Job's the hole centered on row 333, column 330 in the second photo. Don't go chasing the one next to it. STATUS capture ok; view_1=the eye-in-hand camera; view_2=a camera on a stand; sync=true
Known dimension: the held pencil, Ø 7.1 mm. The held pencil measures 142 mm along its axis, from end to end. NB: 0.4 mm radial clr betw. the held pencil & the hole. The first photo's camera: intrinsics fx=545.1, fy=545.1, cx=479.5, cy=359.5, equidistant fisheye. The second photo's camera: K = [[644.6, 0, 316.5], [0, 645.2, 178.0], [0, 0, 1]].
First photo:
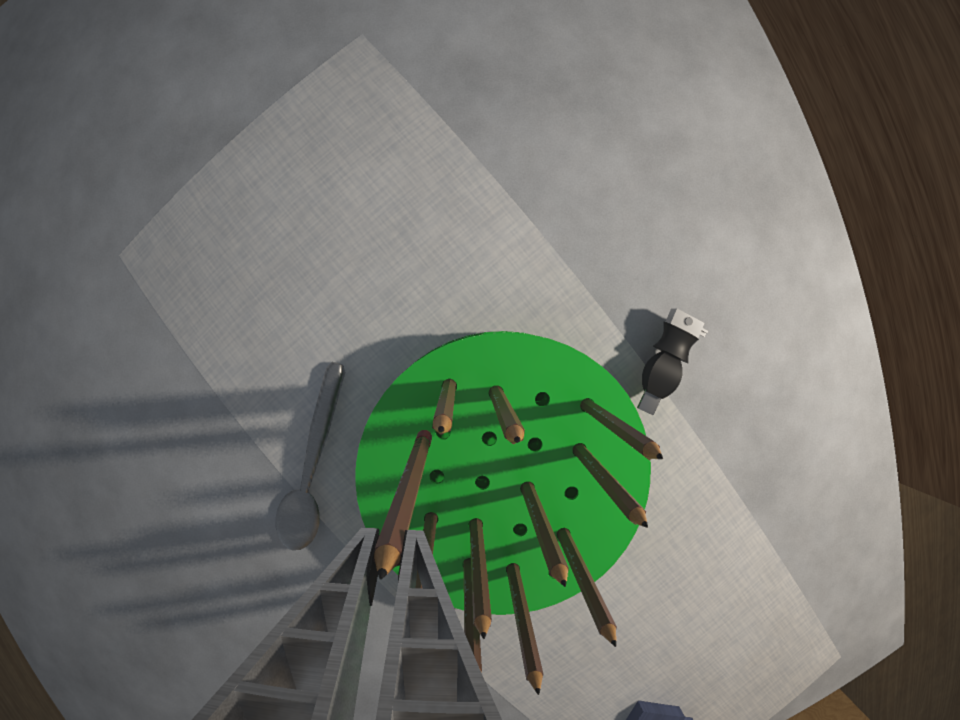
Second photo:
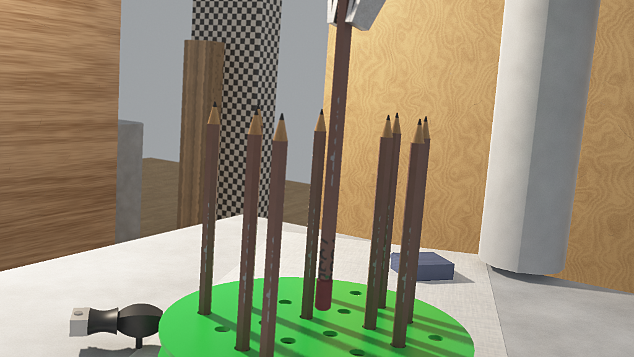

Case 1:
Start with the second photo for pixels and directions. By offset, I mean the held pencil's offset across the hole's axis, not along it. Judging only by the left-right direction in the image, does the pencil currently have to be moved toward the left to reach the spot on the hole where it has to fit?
No
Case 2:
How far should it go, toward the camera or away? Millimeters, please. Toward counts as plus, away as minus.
-41 mm
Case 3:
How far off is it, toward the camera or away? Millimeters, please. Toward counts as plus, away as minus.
+41 mm
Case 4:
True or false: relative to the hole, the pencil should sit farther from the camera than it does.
True
